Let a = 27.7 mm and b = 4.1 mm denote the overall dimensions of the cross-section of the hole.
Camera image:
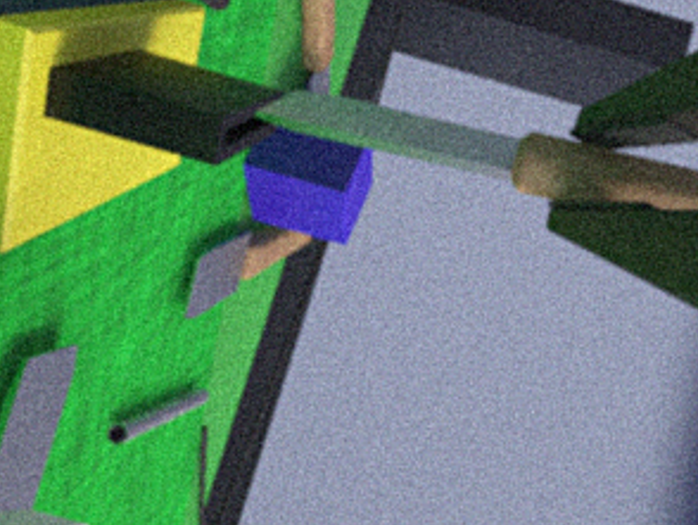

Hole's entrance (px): (252, 125)
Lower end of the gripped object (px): (277, 102)
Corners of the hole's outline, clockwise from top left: (227, 129), (277, 105), (273, 122), (223, 148)
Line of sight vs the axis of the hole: 72°
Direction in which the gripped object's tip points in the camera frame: [-0.97, -0.23, -0.03]
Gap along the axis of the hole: 7.4 mm
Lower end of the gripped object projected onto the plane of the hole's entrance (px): (241, 92)
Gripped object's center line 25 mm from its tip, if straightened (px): (397, 137)
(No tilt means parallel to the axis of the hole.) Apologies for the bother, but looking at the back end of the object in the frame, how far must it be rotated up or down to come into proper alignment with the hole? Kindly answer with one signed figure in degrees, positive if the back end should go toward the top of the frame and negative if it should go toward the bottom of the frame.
-3°
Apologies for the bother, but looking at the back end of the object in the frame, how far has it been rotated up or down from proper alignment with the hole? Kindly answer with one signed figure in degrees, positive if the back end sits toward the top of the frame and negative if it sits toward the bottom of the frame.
+3°
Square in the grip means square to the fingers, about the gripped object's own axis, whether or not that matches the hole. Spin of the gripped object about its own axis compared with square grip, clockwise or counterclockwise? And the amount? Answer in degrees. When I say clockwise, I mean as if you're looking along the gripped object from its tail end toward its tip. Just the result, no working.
28° counterclockwise
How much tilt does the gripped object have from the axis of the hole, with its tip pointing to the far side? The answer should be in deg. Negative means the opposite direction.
1
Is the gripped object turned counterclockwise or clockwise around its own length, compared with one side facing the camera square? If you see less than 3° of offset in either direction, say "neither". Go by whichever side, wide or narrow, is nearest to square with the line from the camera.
Counterclockwise
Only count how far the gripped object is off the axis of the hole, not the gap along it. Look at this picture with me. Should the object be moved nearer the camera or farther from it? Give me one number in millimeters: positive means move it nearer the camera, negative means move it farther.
-12.0 mm
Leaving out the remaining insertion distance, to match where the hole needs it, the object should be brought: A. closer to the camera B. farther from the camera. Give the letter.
B
